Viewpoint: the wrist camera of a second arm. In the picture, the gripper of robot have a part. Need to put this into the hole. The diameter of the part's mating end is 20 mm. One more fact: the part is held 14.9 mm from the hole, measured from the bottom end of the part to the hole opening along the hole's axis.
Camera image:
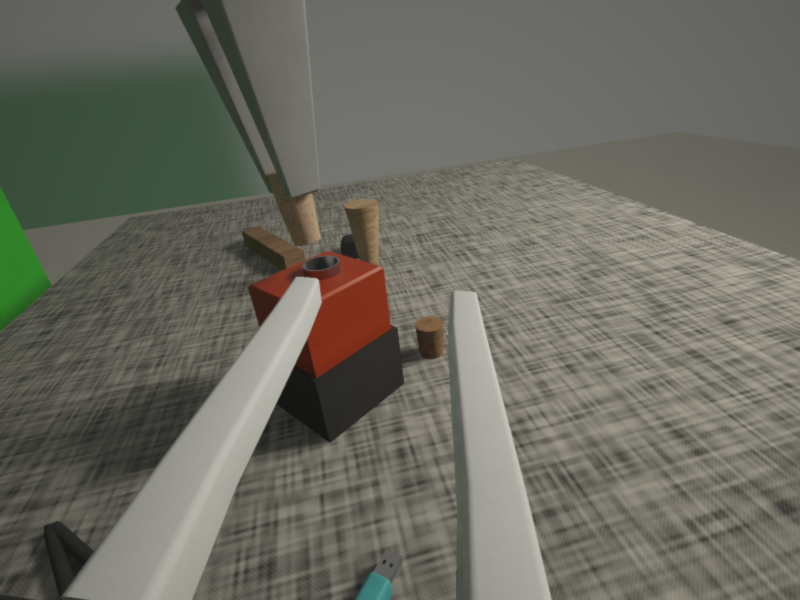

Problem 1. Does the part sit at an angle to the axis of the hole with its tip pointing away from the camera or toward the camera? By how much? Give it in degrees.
toward, 5.4°

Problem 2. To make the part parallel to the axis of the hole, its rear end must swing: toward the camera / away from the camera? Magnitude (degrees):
toward, 5.4°

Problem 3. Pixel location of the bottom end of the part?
[307, 241]

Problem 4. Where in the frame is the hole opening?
[321, 263]

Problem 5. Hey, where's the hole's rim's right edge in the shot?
[337, 260]

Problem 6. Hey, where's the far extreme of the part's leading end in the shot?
[307, 238]

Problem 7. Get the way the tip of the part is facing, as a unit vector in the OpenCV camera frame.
[0.21, 0.90, 0.39]

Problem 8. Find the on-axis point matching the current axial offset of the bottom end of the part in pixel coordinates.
[316, 240]

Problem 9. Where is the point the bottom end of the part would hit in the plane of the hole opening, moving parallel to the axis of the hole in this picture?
[312, 264]

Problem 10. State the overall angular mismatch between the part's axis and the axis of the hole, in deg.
7.5°
